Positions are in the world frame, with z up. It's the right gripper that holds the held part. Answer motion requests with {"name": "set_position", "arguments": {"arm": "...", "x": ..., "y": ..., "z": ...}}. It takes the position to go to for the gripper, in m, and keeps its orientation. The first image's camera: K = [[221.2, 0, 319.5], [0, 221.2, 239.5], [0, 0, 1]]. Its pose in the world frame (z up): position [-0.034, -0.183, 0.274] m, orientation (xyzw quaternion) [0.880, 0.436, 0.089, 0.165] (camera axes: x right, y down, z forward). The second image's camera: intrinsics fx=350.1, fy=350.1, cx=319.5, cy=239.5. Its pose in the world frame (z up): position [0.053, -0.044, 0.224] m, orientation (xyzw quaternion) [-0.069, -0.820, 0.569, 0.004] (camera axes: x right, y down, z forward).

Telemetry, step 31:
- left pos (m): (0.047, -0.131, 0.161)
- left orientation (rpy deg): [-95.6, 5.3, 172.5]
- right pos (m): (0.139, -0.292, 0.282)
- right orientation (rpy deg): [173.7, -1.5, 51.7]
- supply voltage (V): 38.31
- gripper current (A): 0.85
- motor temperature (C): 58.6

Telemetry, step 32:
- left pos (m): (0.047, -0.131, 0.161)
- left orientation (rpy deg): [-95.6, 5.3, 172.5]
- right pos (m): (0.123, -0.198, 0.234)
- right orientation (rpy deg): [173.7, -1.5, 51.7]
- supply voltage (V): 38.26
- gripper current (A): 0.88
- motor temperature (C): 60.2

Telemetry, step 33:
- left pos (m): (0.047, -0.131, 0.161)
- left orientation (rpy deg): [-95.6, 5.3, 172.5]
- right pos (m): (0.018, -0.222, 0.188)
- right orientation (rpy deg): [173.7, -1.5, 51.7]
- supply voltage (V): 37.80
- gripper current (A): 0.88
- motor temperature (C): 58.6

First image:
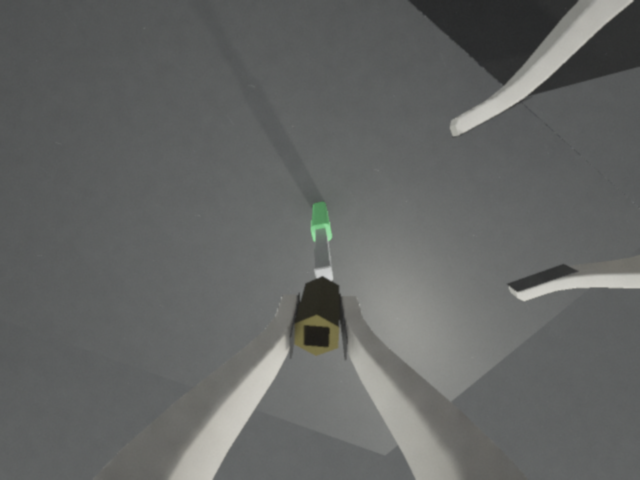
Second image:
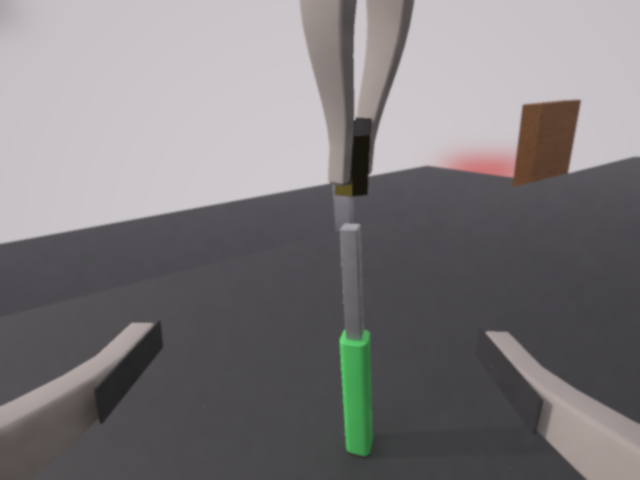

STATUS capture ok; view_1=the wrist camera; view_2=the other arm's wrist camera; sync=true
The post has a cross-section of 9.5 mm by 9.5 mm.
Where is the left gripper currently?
(0.047, -0.131, 0.161)
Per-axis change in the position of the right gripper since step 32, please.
(-0.105, -0.024, -0.046)
